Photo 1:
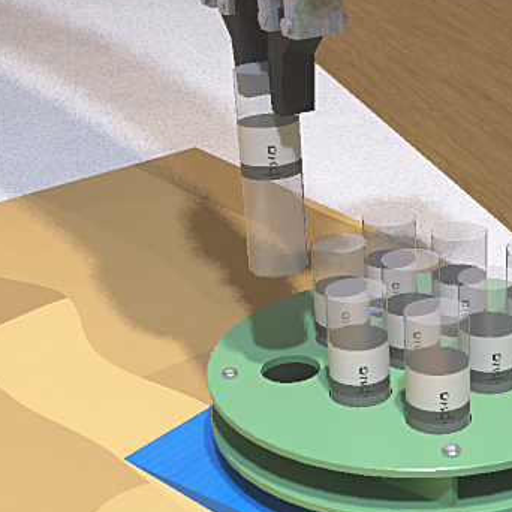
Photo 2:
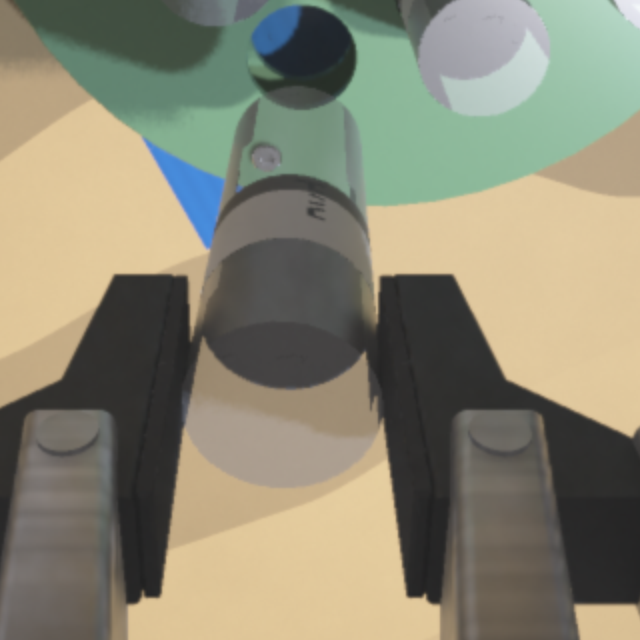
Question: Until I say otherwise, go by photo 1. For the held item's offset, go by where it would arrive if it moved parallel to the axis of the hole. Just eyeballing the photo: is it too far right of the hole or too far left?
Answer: It's too far left.

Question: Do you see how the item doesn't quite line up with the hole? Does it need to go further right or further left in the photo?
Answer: It needs to go further right.
